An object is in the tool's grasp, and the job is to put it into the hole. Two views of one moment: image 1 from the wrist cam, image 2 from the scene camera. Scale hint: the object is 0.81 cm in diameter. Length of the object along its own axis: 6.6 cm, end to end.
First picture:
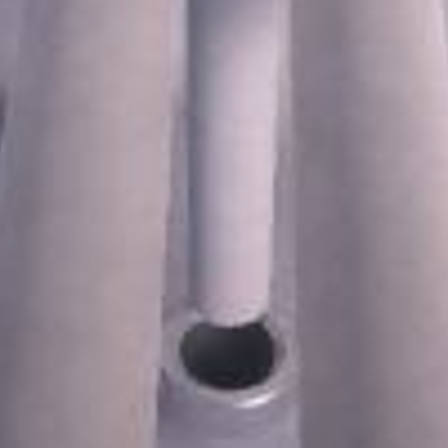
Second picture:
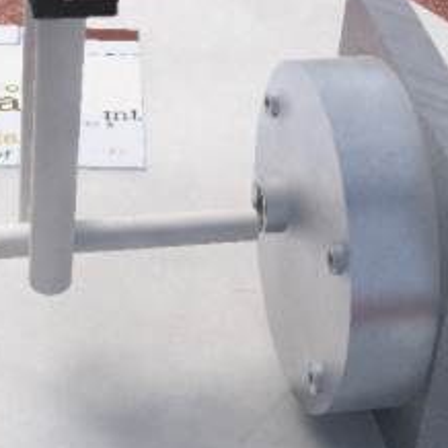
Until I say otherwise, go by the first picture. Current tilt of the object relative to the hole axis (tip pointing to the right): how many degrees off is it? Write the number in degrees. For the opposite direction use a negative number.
1
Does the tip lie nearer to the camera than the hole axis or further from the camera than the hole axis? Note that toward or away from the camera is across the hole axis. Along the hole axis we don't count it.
further
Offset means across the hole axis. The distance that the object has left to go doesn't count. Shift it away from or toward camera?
Toward
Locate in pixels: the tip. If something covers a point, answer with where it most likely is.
(229, 294)
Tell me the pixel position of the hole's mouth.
(228, 346)
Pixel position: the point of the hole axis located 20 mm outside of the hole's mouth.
(234, 215)
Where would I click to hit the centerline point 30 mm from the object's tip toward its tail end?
(232, 91)
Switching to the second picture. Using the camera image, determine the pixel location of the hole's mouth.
(257, 203)
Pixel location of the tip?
(254, 224)
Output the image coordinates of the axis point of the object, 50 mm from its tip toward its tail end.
(51, 238)
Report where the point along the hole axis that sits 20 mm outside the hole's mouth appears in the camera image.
(177, 209)
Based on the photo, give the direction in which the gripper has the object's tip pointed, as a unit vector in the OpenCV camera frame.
[0.97, -0.06, 0.23]
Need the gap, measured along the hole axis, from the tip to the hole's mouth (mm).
0.3 mm
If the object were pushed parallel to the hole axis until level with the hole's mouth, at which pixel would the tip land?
(255, 224)
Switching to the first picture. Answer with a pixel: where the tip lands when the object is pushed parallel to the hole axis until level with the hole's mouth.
(228, 296)
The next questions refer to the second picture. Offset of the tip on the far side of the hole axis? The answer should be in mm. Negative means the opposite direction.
4.2
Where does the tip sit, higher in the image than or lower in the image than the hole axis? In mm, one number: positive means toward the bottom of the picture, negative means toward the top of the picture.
4.9
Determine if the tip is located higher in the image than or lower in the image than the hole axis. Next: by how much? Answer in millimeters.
lower, 4.9 mm
